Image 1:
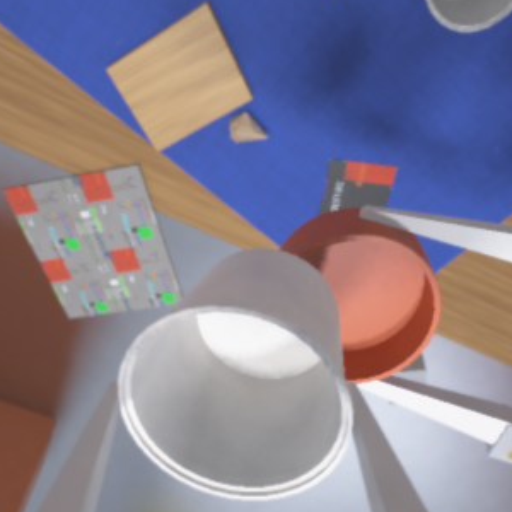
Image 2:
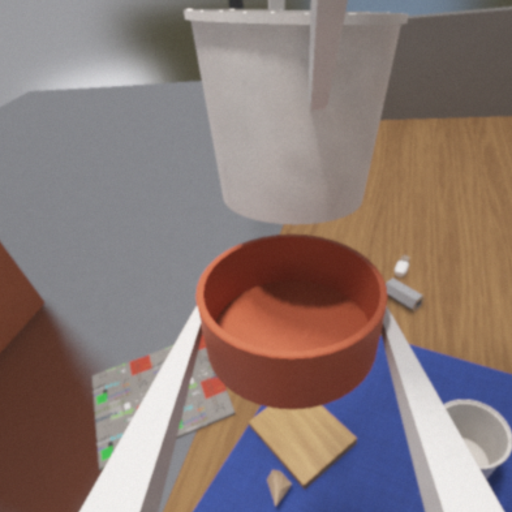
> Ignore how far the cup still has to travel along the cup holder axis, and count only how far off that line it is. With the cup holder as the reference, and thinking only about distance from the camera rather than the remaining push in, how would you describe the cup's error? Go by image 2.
Further from the camera than the target
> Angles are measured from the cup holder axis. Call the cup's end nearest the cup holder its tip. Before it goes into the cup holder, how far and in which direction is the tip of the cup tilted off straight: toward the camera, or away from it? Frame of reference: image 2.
7° toward the camera
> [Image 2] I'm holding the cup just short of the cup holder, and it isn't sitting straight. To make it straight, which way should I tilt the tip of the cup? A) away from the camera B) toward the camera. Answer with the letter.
A
